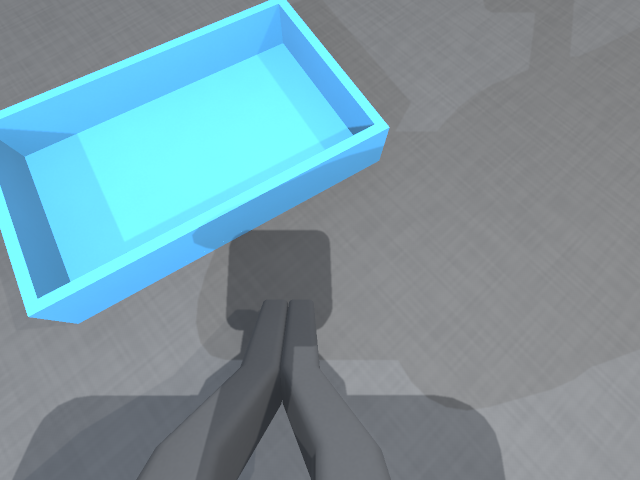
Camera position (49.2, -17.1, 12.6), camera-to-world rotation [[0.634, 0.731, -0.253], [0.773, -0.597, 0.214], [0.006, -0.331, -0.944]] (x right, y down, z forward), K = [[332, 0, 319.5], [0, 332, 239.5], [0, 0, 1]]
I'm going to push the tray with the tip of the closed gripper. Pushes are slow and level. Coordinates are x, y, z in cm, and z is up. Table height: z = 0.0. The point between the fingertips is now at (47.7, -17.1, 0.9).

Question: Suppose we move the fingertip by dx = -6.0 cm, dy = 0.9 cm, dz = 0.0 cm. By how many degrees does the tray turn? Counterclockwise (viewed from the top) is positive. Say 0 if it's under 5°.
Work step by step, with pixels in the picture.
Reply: The push goes from (289, 319) to (215, 183).
In the picture, it goes mostly up.
The center of mass is at (193, 149).
The push's line passes through the center of mass.
Pushing up, through the center of mass, slides it with almost no turn.
Answer: 0

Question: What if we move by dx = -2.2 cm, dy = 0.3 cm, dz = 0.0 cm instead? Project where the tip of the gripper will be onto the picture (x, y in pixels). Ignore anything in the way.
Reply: (258, 264)

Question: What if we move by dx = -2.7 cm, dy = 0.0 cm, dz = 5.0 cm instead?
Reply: (197, 200)

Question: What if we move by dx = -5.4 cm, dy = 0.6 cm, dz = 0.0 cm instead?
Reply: (216, 200)

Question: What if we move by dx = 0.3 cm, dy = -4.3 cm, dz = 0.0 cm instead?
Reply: (186, 416)
